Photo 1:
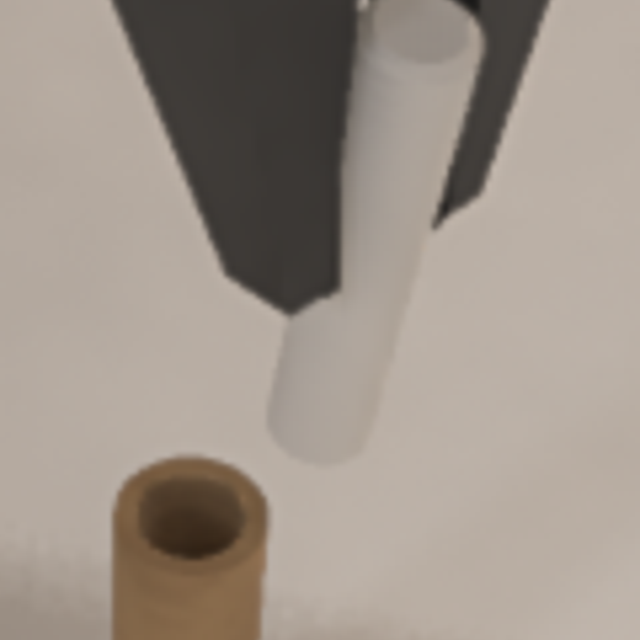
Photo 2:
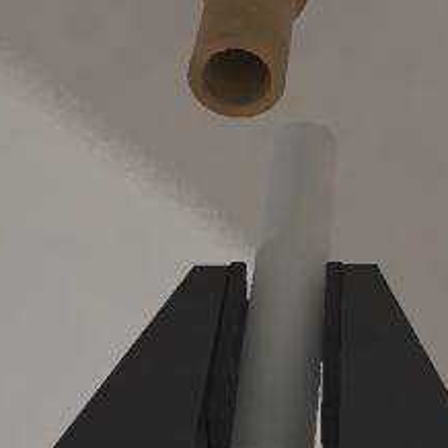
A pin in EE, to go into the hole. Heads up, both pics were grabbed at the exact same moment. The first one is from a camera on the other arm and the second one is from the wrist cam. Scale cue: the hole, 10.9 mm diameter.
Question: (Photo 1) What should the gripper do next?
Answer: Swing the pin's rear end 5° to the left and 7° away from the viewer, pivoting on its tip. Move the pin 12 mm to the left and 5 mm toward the viewer. Then push it straight in.
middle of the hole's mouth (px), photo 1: (191, 514)
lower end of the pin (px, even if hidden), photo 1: (317, 428)
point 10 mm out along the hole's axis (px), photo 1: (194, 447)
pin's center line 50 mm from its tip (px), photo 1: (406, 85)
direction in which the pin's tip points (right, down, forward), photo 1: [-0.12, 0.54, 0.83]
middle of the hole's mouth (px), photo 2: (236, 78)
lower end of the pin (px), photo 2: (306, 139)
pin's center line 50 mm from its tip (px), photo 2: (273, 429)
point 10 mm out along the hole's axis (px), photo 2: (229, 115)
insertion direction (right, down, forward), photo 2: [0.01, -0.55, 0.84]
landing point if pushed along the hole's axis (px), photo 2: (309, 107)
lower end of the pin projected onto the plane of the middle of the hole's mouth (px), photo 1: (311, 487)
